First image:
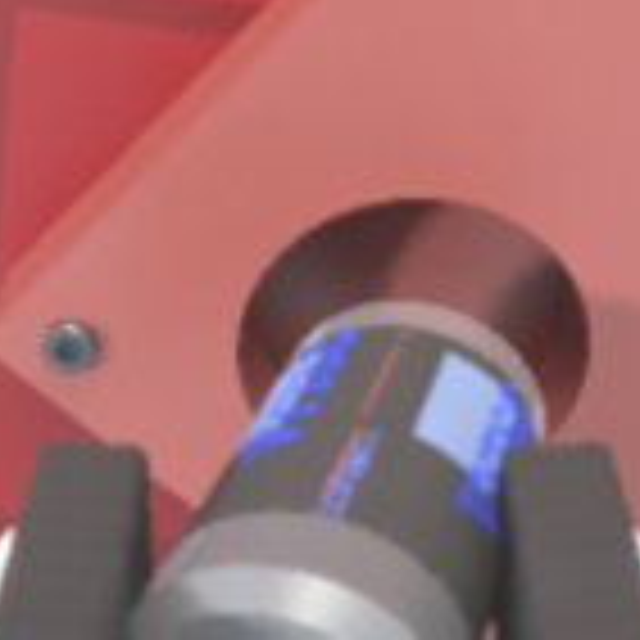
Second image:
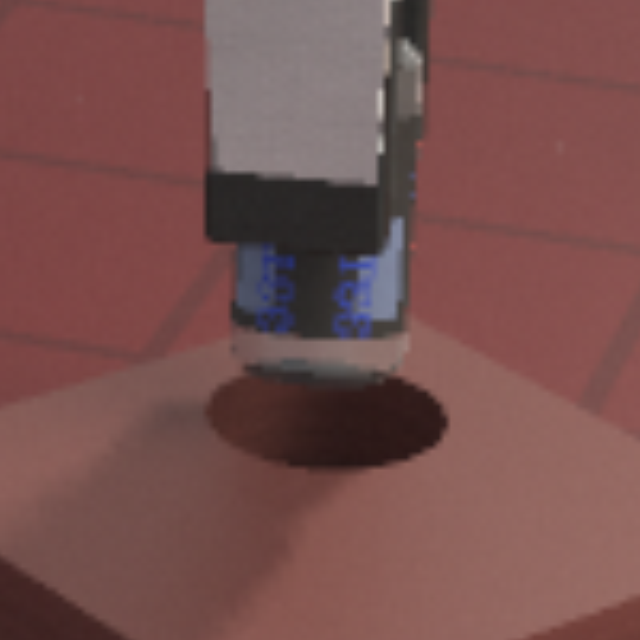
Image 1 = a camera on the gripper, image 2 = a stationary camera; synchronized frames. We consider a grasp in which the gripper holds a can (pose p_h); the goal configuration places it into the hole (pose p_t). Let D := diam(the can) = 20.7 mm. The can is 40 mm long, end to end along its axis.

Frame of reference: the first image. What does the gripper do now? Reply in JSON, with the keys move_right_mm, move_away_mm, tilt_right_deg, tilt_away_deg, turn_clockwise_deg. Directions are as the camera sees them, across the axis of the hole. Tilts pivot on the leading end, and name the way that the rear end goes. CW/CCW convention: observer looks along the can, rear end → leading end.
{"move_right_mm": 0.2, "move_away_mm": -1.6, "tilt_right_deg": 15, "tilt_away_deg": 0, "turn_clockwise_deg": 0}
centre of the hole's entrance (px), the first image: (414, 355)
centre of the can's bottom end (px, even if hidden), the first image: (417, 403)
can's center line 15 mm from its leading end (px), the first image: (372, 503)
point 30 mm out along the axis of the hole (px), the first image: (436, 557)
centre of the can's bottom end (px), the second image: (315, 373)
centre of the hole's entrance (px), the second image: (326, 415)
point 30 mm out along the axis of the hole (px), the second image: (339, 184)
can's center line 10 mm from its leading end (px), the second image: (320, 290)
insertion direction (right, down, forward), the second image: [-0.02, 0.89, 0.46]
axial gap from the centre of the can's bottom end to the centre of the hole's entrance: 5.5 mm
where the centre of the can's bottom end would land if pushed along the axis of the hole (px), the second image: (313, 414)
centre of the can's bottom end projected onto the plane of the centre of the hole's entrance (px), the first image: (413, 371)
